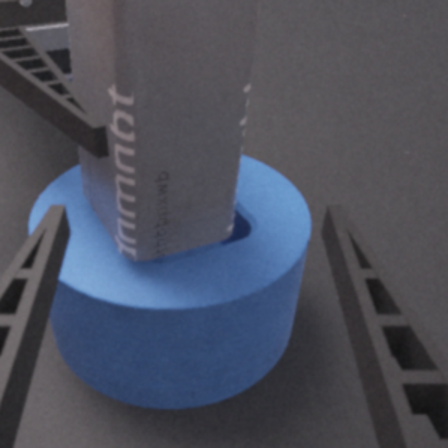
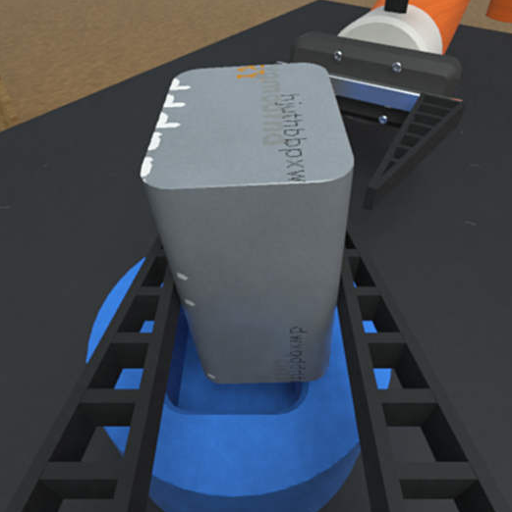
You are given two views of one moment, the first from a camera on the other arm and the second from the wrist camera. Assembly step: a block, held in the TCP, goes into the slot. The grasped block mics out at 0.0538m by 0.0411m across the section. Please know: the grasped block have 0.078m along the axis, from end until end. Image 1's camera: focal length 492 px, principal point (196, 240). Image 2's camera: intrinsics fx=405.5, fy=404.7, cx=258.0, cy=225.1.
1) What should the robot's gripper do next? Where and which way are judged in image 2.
Tilt the block's top 3 degrees right, pivoting on its lower end. Shift the block 10 mm left and 4 mm towards the camera. Then slide it straight in.
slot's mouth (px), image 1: (173, 205)
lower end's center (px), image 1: (154, 209)
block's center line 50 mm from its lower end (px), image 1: (155, 72)
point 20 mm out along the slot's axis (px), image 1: (172, 159)
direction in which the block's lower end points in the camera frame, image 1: [-0.06, 0.81, 0.58]
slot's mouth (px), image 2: (236, 327)
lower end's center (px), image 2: (264, 310)
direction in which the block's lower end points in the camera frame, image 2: [0.06, 0.73, 0.69]
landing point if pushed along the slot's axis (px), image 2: (264, 316)
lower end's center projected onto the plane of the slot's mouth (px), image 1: (154, 218)
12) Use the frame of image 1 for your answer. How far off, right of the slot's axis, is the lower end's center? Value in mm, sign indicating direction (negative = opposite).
-7
